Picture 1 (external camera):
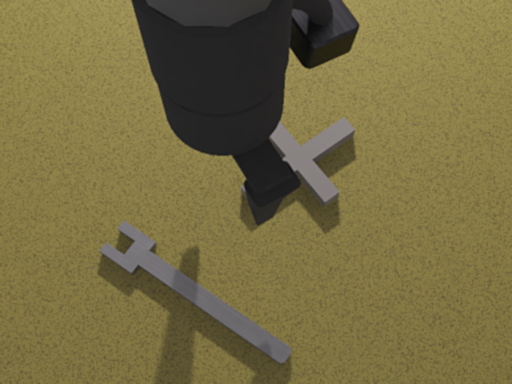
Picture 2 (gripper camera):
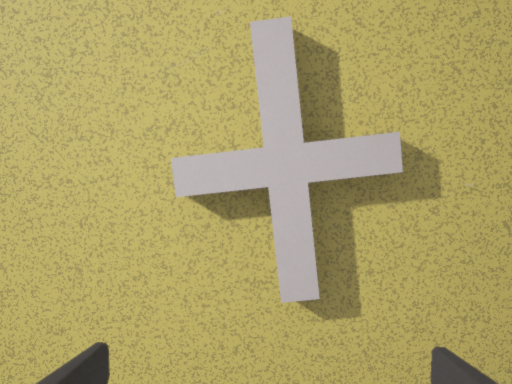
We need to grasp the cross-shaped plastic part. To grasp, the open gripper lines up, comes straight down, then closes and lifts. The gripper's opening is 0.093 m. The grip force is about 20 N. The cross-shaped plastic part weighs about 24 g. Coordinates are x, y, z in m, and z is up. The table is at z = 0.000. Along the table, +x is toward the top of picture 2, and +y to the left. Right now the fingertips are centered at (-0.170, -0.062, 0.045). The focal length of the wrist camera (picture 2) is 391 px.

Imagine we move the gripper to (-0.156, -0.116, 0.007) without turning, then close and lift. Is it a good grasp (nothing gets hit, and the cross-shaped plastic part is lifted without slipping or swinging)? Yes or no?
No
